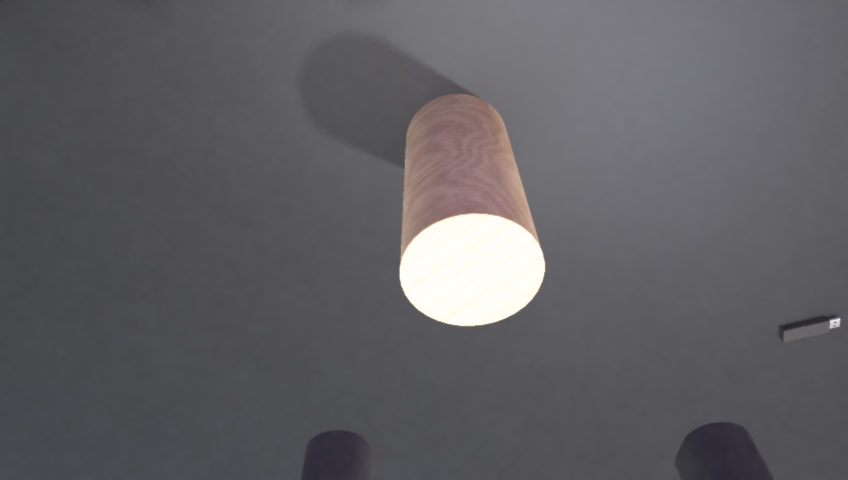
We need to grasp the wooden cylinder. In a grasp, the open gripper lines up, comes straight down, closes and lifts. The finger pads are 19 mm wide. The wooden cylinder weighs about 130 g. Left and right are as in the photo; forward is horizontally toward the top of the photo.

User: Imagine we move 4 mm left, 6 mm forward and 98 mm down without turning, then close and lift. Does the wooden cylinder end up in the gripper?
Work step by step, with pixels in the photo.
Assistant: Open fingertips: (380, 192) and (564, 187)
Their height above the table: 92 mm
Way in: clear.
The fingers overlap it by 14 mm from their tips.
They meet a corner or a slope.
That's too steep for friction to hold.
Answer: No.

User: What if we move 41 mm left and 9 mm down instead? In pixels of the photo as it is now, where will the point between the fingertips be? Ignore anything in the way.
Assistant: (337, 416)

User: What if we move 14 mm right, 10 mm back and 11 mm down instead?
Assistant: (571, 435)

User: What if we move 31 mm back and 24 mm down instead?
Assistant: (499, 437)

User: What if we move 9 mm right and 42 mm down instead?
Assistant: (535, 315)
